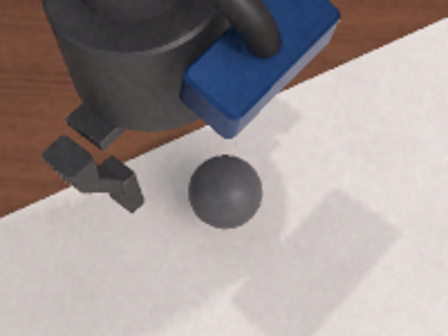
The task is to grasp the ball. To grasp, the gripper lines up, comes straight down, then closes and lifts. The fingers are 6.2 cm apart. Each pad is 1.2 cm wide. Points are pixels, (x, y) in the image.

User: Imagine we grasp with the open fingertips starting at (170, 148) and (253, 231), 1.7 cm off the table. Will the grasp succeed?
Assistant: Yes
